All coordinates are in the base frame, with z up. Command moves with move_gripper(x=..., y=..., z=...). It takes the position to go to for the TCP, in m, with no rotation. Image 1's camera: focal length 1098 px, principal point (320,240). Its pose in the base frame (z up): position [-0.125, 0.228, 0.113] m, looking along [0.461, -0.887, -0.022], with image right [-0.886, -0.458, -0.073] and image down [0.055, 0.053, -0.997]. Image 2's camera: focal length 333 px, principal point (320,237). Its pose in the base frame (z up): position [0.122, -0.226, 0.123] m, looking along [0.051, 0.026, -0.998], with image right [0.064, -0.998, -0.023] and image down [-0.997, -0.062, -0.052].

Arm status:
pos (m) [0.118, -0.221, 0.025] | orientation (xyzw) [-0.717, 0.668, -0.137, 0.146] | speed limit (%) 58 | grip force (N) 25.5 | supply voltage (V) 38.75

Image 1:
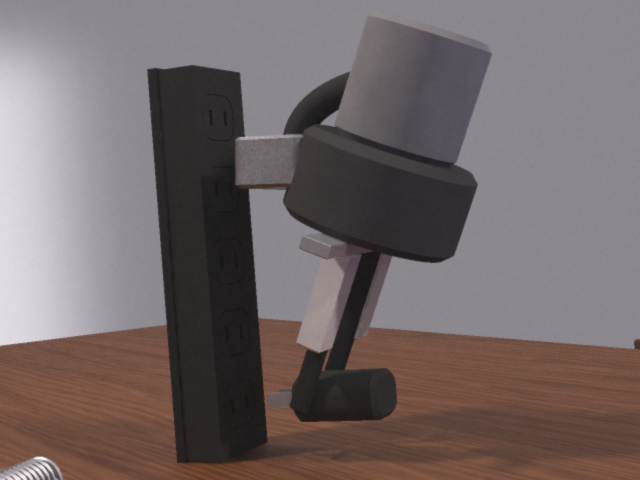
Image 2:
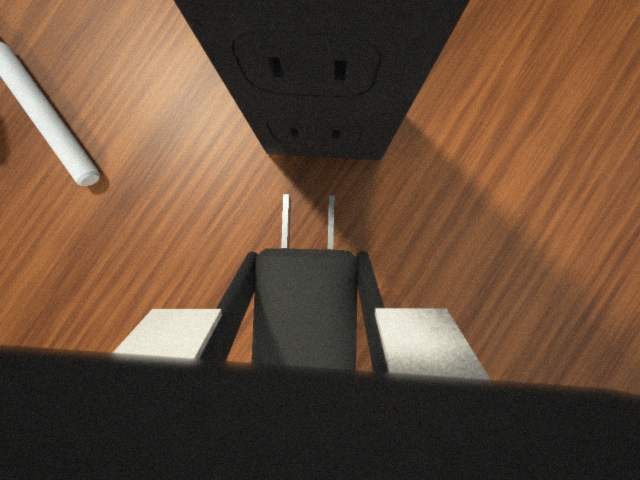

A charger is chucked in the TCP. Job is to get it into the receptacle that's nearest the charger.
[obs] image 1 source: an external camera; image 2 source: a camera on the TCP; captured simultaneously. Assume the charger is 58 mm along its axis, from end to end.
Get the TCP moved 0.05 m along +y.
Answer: move_gripper(x=0.118, y=-0.171, z=0.025)
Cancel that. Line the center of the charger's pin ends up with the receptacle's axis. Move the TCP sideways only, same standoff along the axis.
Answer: move_gripper(x=0.118, y=-0.221, z=0.022)
